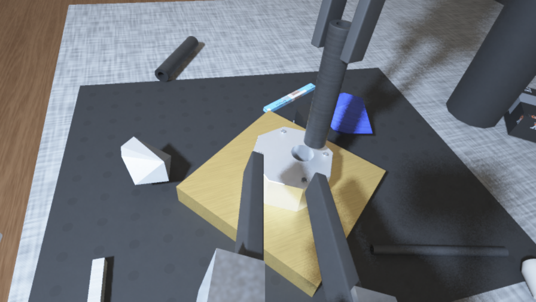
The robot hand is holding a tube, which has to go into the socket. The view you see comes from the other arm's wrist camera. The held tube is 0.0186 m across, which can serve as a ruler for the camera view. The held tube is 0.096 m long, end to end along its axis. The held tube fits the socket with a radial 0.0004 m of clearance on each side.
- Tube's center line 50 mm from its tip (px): [327, 88]
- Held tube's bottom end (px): [314, 141]
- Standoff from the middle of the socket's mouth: 10 mm
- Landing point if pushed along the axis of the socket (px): [312, 149]
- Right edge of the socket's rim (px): [313, 155]
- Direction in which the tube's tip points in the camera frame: [-0.09, 0.75, 0.65]
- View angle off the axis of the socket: 45.3°
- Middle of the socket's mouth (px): [302, 152]
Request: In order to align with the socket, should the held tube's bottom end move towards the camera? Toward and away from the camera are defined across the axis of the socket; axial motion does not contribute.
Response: Yes
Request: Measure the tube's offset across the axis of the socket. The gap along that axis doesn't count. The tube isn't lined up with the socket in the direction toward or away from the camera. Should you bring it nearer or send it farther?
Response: Nearer
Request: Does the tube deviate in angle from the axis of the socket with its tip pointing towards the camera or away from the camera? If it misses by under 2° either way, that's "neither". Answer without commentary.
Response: Towards
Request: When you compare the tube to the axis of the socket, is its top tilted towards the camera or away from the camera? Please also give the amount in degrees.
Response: Away, 5.0°
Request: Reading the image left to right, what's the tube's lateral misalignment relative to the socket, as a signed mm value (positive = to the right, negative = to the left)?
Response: +7 mm
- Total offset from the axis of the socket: 10 mm
